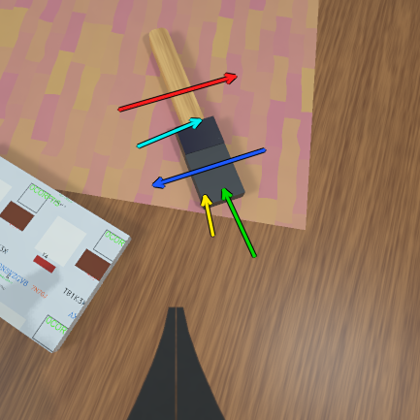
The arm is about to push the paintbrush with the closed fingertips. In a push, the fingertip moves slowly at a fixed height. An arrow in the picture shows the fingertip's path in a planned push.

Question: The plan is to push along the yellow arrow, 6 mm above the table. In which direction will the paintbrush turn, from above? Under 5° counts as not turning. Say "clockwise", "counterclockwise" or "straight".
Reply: straight
